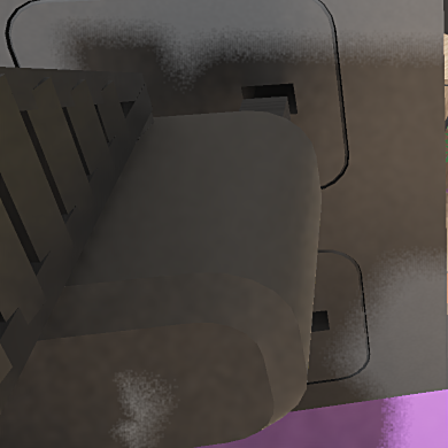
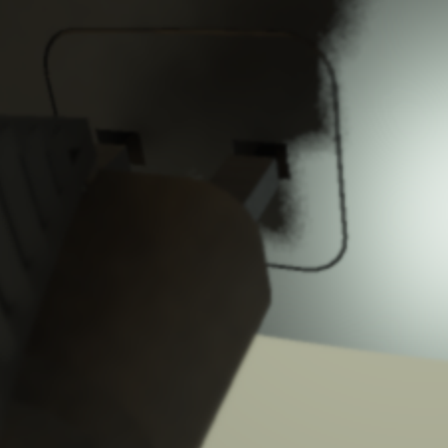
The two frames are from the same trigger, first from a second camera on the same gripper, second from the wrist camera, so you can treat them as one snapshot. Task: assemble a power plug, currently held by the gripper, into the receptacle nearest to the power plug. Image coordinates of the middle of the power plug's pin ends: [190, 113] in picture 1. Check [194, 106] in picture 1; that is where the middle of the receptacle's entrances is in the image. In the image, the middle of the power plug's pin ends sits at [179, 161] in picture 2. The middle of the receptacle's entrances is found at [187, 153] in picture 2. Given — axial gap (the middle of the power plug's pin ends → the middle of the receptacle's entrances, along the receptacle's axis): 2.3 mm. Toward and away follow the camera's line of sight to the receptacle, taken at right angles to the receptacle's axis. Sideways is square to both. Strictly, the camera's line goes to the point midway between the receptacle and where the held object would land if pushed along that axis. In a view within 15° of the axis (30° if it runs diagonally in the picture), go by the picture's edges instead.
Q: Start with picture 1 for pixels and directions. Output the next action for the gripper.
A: It's lined up and straight, so push it straight in.
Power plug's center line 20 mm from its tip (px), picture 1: [149, 196]
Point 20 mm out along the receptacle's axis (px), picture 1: [156, 184]
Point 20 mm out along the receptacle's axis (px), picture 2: [112, 237]
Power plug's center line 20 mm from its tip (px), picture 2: [103, 249]
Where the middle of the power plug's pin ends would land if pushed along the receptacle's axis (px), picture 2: [187, 153]
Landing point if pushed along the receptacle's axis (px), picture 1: [193, 106]
